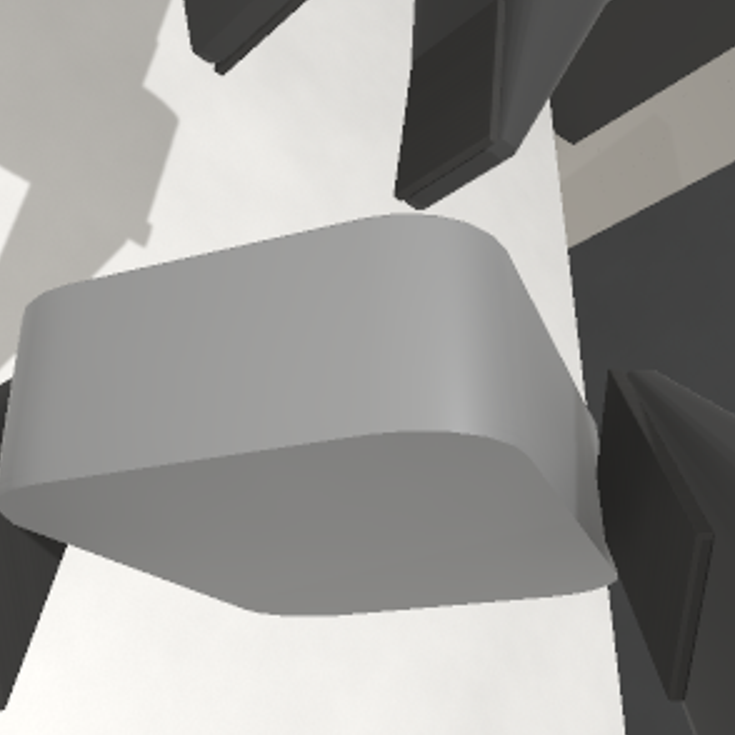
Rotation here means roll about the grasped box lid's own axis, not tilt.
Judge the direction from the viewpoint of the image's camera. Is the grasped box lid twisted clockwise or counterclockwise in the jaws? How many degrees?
Counterclockwise, 22.2°

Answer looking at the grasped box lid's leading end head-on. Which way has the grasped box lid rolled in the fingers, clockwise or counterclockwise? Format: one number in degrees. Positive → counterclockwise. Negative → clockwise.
-22.2

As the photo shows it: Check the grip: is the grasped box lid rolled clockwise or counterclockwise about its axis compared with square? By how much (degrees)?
Counterclockwise, 22.2°
